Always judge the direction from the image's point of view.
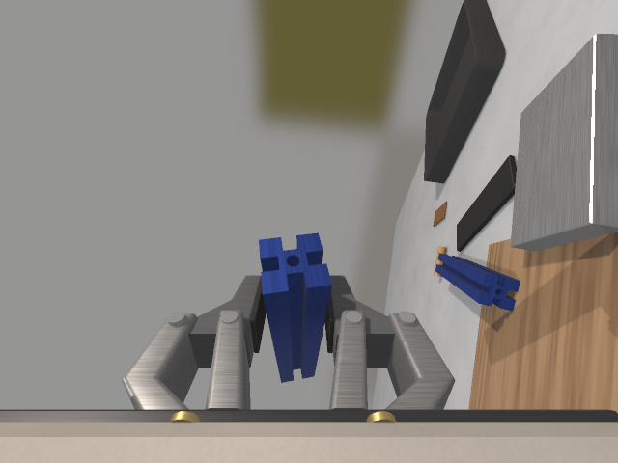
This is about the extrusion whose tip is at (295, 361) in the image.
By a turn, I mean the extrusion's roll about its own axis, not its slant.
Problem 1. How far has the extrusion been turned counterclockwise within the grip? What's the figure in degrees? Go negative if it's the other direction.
9.8
